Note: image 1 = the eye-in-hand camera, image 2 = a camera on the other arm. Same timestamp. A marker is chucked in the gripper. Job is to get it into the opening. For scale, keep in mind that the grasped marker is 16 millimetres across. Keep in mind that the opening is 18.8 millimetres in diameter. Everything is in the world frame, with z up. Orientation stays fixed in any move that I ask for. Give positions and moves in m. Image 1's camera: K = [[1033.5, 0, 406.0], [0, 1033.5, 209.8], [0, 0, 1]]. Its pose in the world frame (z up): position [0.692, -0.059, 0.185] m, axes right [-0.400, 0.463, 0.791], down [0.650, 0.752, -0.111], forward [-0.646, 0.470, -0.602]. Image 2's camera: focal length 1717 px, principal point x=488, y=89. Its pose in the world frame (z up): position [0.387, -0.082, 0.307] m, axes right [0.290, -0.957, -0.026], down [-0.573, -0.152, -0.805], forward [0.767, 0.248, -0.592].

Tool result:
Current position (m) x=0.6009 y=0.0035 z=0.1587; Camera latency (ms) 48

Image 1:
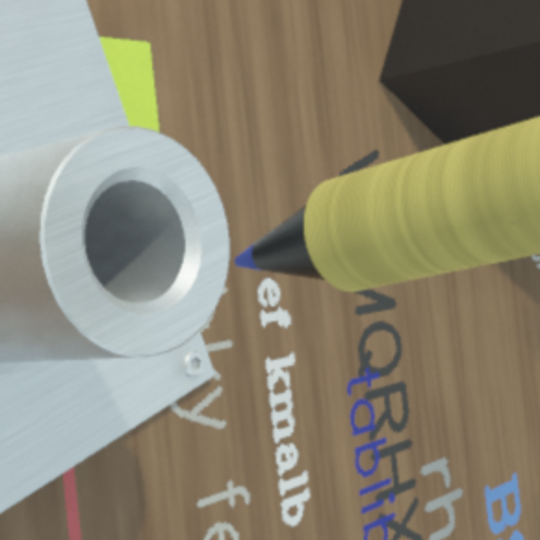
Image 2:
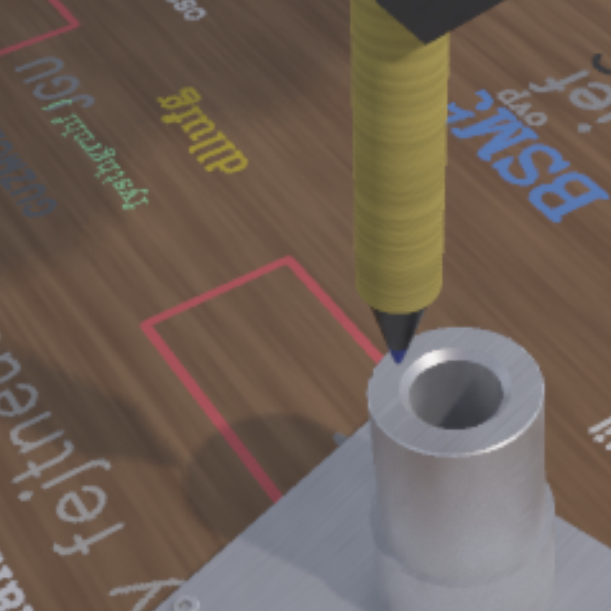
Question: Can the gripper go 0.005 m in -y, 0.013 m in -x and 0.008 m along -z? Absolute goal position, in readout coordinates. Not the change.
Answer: x=0.5879 y=-0.0015 z=0.1507
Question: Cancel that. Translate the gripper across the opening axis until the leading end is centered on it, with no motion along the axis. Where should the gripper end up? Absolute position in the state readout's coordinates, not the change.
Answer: x=0.6056 y=-0.0063 z=0.1587
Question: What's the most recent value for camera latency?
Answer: 48 ms
